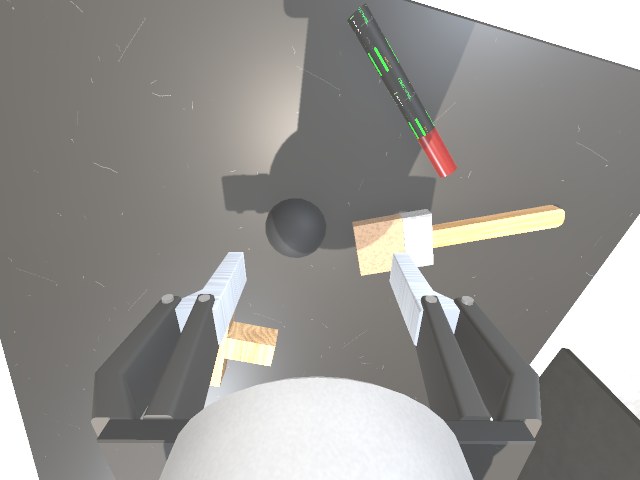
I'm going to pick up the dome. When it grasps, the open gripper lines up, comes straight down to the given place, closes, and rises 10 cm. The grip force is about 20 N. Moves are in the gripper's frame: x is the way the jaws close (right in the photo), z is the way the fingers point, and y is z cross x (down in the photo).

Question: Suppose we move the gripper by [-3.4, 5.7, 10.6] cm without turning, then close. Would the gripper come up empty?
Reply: Yes

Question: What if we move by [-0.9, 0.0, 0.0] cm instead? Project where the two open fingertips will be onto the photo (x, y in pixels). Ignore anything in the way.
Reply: [228, 266] and [375, 267]

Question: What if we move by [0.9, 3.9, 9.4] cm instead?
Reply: [282, 252] and [374, 252]
